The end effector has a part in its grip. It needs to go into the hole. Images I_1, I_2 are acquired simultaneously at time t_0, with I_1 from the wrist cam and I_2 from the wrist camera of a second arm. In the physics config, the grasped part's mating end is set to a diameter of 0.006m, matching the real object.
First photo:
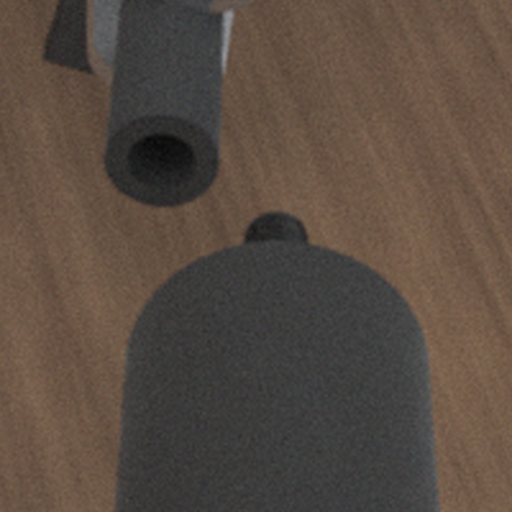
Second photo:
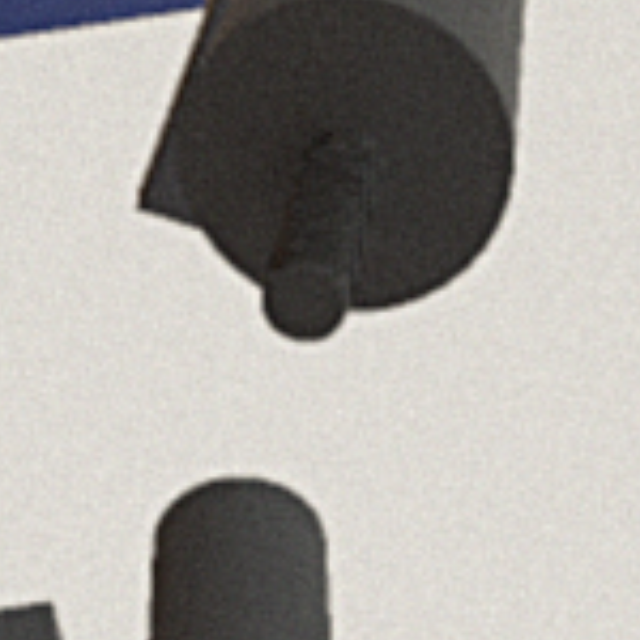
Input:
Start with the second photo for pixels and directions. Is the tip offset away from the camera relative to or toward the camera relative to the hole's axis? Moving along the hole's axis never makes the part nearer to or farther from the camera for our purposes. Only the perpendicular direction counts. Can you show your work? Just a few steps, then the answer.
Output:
The second photo: tip at (303, 305), hole at (239, 546)
The first photo: tip at (276, 237), hole at (161, 161)
Let g be the gap along the axis, d the offset away from the second photo's camera, and s the offset to the right in the second photo
s ≈ 4.4 mm
In the second photo it looks 15.5 mm out along the axis: 0.61 g - 0.79 d + 0.02 s = 15.5
In the first photo it looks 10.9 mm across the axis (right is positive): -0.96 d + 0.27 s = 10.9
Solving: g = 12.2 mm, d = -10.1 mm
Answer: Toward
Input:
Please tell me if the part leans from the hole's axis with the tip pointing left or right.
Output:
Left
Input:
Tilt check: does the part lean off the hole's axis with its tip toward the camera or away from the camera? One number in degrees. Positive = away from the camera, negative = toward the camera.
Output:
-4
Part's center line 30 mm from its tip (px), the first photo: (276, 427)
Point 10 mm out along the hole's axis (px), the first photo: (157, 226)
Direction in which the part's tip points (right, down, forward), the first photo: [0.03, -0.51, 0.86]
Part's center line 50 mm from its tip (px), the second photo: (382, 22)
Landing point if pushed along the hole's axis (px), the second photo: (308, 412)
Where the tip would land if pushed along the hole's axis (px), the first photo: (275, 157)
